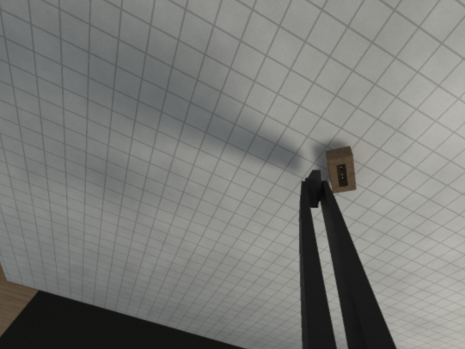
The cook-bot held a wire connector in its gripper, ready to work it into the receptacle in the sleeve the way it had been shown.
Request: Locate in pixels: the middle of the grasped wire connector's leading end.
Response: (317, 182)

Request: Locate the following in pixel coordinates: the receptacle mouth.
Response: (342, 175)

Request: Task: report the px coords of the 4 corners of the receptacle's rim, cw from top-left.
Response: (336, 165), (345, 163), (348, 185), (339, 187)

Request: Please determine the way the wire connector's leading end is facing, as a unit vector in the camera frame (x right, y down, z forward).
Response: [0.38, -0.43, 0.82]

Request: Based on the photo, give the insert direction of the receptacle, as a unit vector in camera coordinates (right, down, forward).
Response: [0.09, -0.63, 0.77]

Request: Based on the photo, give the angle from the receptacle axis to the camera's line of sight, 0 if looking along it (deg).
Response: 37°

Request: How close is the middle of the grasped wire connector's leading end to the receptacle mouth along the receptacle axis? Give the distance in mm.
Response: 3.4 mm

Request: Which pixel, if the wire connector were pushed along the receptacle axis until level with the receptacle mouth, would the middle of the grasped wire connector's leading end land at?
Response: (317, 179)

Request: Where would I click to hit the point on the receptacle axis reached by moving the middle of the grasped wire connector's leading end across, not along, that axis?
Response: (343, 178)

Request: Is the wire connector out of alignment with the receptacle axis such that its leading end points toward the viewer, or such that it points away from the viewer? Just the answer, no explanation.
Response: away

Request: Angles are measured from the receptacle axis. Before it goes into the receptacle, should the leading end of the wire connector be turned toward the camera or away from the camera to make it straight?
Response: toward

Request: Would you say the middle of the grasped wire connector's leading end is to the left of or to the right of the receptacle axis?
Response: left

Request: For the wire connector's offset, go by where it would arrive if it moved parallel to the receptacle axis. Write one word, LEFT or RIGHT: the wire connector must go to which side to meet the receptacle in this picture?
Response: RIGHT

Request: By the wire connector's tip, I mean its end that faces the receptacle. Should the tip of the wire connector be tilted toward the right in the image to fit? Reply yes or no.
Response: no

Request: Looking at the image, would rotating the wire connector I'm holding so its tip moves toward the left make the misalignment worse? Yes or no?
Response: No

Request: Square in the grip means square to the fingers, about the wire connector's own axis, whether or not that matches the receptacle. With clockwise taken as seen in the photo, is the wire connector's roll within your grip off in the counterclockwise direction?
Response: Yes

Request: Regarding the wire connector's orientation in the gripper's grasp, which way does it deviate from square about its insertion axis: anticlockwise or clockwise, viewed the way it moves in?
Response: Anticlockwise
